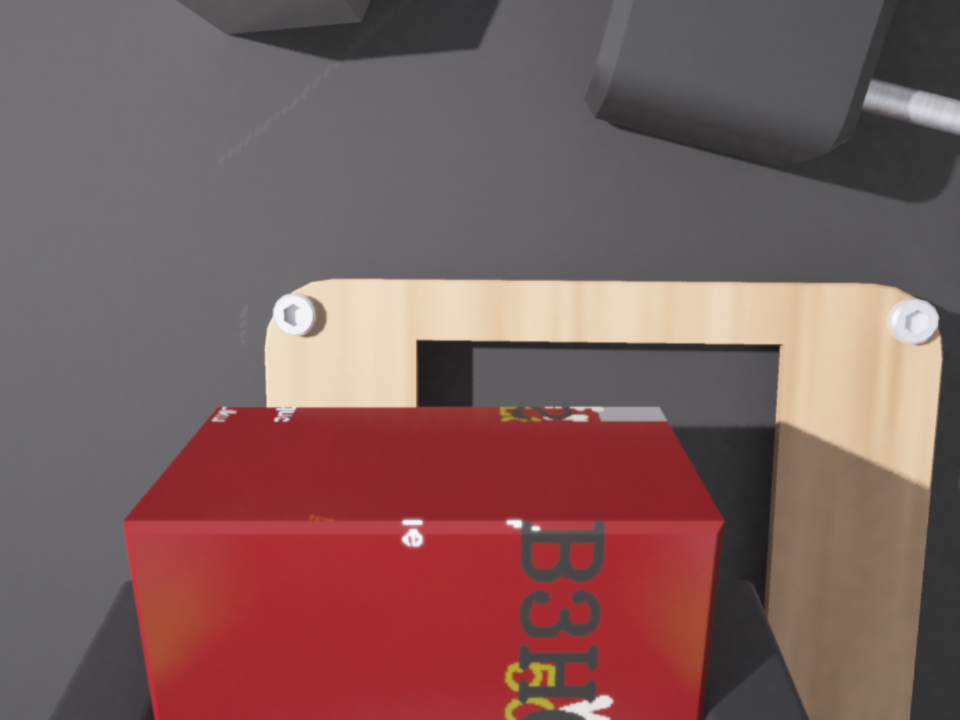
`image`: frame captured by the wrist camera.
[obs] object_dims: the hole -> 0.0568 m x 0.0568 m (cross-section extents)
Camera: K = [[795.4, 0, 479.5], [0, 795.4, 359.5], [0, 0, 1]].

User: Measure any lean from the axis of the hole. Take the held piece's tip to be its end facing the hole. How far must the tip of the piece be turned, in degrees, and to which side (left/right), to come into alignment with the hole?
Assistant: 4 degrees, right
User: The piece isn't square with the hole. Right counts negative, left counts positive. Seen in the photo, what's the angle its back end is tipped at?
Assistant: -4°
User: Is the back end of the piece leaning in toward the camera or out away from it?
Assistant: away
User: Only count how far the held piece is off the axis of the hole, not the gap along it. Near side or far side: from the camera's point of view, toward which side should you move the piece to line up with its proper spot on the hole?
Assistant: Near side
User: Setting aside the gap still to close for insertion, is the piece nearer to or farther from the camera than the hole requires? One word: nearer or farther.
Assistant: farther
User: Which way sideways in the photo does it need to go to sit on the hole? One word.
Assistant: right
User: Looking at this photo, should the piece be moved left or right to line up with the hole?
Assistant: It should be moved right.
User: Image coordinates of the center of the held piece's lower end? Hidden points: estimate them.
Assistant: (442, 591)
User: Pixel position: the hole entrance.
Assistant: (593, 517)
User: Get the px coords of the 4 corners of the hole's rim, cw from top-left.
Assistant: (415, 339), (784, 344), (763, 689), (417, 676)
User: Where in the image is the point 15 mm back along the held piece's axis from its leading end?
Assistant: (436, 665)
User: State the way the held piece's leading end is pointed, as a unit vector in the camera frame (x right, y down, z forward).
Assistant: [0.00, -0.32, 0.95]
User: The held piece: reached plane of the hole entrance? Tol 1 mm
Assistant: No
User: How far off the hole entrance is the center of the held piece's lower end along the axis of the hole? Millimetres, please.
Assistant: 19 mm
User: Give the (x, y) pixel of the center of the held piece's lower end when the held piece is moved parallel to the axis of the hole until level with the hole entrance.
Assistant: (454, 539)
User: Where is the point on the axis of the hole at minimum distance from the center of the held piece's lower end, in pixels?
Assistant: (604, 566)
